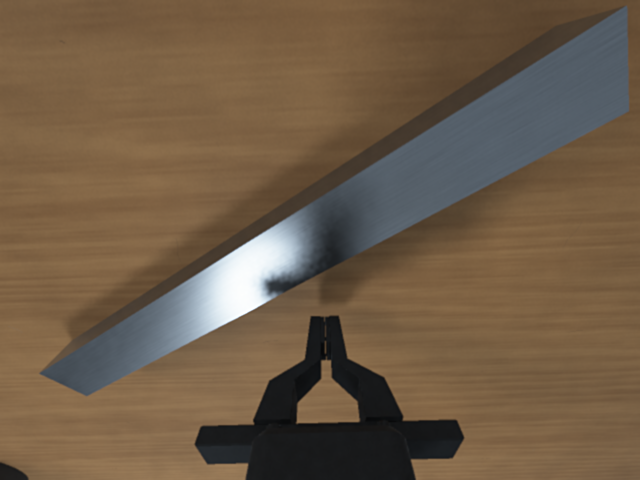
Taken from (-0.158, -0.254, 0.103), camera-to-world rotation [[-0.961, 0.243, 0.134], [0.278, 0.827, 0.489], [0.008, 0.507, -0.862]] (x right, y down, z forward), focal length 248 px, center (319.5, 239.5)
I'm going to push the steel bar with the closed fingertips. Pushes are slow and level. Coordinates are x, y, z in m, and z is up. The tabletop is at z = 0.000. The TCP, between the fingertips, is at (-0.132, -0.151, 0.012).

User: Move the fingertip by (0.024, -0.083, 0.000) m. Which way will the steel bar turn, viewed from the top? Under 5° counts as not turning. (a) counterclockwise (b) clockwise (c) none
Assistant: a
